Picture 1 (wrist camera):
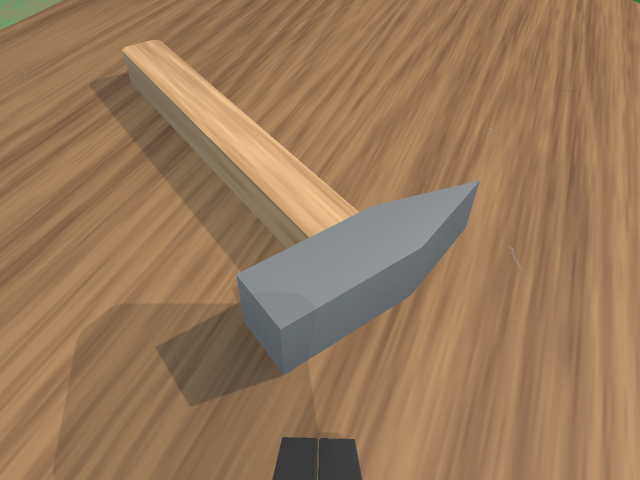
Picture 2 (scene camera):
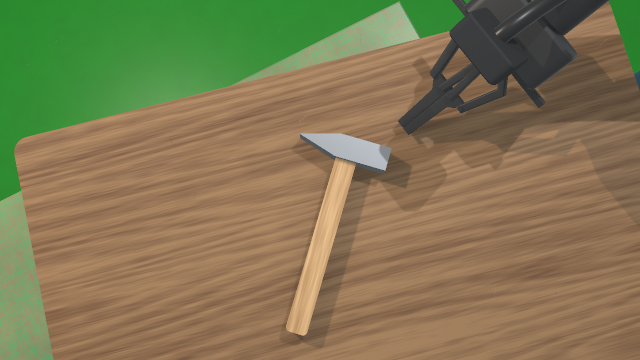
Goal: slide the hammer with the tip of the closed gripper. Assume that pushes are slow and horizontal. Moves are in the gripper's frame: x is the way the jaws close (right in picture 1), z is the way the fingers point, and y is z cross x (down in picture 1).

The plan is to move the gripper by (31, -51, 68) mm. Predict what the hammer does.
It slides, and turns counterclockwise by about 15° (seen from above).
